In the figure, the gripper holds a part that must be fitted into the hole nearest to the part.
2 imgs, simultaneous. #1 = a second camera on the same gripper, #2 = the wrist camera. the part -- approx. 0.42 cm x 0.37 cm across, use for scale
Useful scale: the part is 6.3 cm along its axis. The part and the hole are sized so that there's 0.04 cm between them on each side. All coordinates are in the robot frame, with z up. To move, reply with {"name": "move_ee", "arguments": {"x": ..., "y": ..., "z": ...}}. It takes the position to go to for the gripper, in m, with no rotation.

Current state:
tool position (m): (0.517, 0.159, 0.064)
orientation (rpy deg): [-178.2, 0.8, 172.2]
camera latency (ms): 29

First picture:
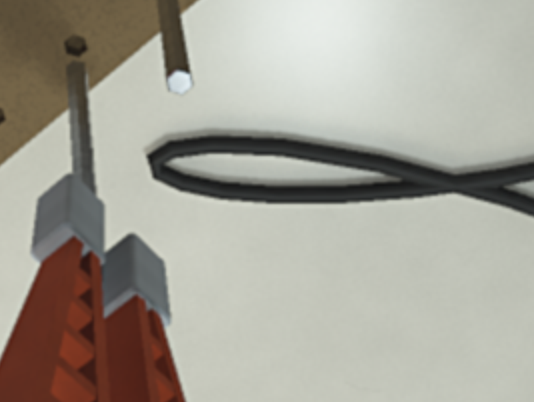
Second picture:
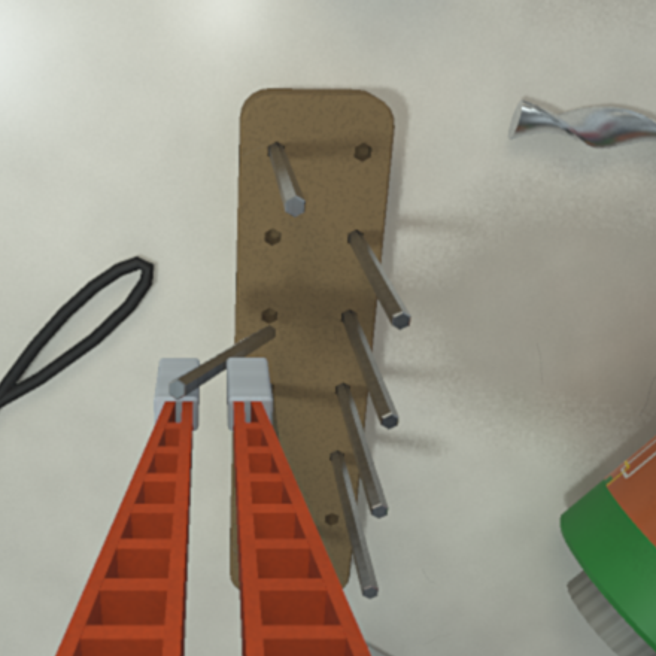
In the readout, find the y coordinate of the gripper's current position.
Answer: 0.159
